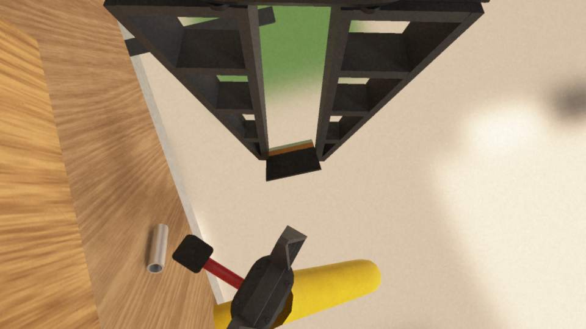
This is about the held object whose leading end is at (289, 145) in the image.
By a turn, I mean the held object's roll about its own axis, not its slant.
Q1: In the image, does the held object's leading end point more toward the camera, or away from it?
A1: Away
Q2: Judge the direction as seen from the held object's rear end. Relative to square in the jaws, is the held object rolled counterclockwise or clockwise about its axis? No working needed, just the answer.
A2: Counterclockwise
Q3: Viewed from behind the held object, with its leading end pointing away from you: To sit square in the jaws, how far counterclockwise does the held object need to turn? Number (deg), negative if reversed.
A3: -12.7
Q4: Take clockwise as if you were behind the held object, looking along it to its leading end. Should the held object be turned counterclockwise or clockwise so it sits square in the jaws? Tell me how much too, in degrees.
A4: 12.7° clockwise
